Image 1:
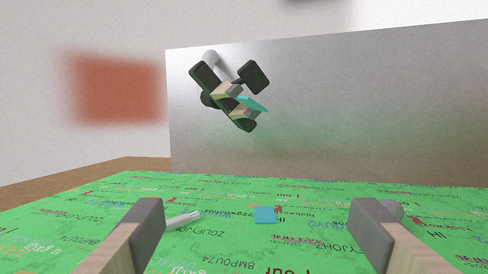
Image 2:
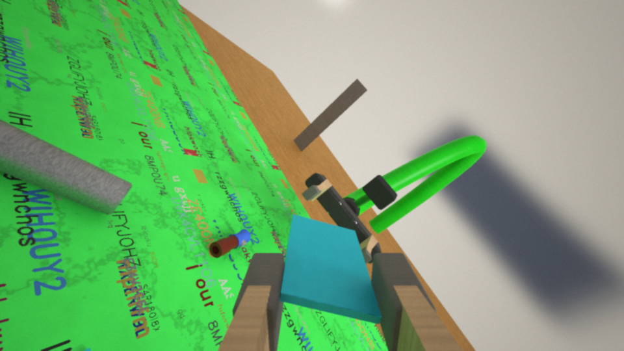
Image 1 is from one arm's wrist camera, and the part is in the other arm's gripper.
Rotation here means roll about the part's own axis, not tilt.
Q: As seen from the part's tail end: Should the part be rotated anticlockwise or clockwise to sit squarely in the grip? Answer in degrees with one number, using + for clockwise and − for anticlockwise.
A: -16
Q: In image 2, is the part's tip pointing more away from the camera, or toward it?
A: away
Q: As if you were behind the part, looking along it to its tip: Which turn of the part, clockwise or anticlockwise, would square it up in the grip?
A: anticlockwise
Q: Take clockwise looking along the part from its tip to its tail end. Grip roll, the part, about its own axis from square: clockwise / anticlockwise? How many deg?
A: 16 deg anticlockwise
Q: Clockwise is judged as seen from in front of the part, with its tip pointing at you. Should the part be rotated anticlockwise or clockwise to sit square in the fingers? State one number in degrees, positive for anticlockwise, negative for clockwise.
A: -16
